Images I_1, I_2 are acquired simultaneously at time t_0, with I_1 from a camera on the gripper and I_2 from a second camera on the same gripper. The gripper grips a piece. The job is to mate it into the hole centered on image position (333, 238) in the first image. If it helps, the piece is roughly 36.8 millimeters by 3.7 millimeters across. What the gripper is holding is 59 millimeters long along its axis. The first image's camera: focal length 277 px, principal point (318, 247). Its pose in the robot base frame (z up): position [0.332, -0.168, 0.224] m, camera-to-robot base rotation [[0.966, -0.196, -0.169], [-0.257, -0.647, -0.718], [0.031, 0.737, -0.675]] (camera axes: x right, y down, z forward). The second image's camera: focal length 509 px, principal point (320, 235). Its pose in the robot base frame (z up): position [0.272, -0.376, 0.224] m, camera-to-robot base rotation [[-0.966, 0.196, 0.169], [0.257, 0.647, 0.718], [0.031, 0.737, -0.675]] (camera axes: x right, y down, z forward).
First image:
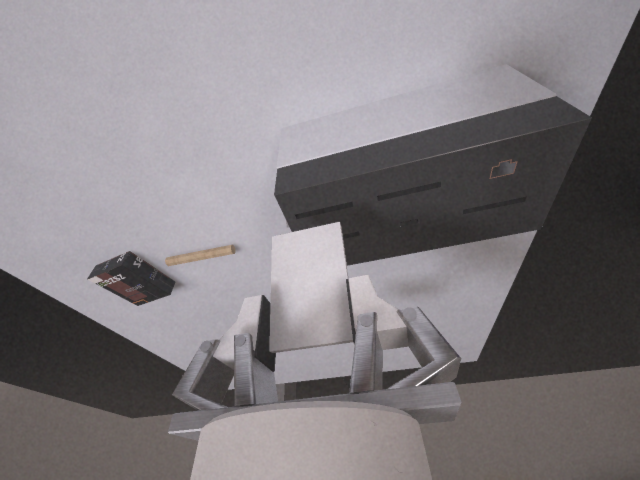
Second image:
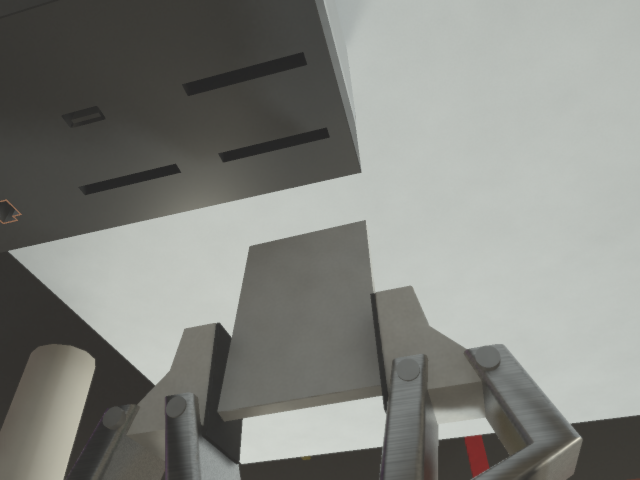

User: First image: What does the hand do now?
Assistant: Tilt the piece's tail end 10° nearer to the camera, pivoting on its tip. Move the piece 15.8 mm to the right and 38.3 mm further from the camera. Then slide it straight in.
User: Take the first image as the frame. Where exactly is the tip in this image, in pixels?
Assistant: (306, 231)
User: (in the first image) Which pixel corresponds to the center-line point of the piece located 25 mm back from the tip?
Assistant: (308, 273)
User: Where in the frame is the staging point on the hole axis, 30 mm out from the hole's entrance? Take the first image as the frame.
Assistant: (336, 273)
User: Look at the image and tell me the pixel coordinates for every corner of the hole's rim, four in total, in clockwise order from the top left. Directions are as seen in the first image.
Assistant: (306, 242), (358, 231), (359, 235), (308, 246)
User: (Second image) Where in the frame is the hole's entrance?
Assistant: (243, 74)
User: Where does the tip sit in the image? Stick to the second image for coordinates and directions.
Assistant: (308, 237)
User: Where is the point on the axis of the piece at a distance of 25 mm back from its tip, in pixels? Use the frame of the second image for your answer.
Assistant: (305, 294)
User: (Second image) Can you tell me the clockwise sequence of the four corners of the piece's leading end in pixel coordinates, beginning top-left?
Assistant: (249, 245), (365, 219), (368, 229), (253, 254)
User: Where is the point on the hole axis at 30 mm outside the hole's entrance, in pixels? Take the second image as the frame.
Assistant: (235, 137)
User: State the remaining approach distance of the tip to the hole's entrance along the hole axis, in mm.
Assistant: 30.3 mm
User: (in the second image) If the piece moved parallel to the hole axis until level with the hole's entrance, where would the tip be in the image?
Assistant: (306, 172)
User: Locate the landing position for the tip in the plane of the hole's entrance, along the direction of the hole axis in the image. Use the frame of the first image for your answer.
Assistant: (306, 195)
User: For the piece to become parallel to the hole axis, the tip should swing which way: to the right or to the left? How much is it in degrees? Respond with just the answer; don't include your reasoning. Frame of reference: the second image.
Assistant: 3° left
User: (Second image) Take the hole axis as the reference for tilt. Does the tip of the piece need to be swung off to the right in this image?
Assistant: No.
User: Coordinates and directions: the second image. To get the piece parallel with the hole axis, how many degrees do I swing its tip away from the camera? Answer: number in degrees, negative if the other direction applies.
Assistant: -10
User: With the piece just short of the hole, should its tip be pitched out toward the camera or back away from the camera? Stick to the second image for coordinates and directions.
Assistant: Out toward the camera
